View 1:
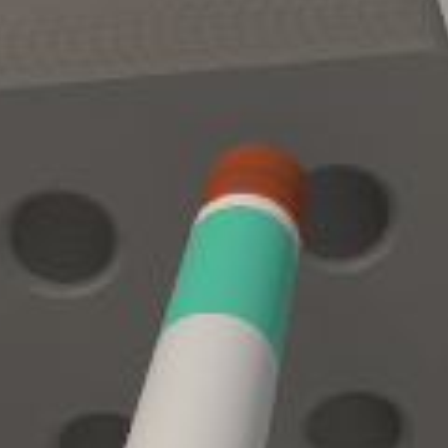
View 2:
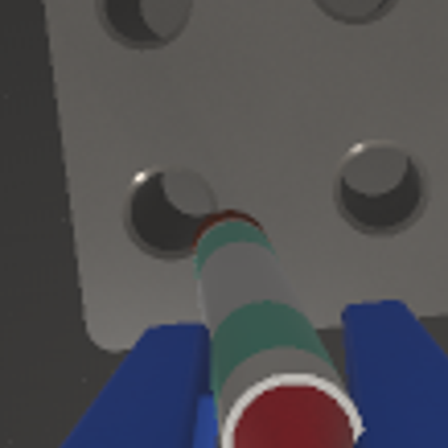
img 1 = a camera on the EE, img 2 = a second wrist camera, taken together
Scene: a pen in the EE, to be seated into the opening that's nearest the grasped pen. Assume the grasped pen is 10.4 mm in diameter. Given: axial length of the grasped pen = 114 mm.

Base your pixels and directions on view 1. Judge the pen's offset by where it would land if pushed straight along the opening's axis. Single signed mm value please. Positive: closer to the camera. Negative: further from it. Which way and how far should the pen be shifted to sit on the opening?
-5

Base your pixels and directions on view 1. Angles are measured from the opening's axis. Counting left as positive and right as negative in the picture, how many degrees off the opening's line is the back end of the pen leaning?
7°

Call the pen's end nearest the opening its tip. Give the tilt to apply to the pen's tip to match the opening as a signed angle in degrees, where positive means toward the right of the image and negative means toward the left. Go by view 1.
-7°

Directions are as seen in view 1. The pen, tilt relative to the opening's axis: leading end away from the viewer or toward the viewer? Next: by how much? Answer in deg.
0°

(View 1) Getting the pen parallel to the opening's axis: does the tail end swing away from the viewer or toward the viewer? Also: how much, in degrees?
0°

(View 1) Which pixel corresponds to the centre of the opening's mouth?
(337, 220)

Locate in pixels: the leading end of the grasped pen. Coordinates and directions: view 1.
(259, 183)

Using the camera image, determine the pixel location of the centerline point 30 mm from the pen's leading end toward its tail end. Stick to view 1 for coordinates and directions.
(218, 356)

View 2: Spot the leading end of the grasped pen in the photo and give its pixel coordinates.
(229, 246)

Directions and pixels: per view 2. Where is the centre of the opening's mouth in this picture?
(170, 212)

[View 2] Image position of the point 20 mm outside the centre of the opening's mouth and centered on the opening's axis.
(152, 232)

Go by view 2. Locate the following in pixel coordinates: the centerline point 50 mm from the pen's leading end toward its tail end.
(252, 316)

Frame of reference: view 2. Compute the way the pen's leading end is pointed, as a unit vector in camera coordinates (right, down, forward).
[-0.08, -0.07, 0.99]

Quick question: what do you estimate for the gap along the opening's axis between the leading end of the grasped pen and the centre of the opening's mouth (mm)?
1 mm

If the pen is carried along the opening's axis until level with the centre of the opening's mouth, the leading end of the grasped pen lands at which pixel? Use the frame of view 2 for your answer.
(229, 245)

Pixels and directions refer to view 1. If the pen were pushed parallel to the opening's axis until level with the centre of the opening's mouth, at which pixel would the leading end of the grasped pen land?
(259, 180)
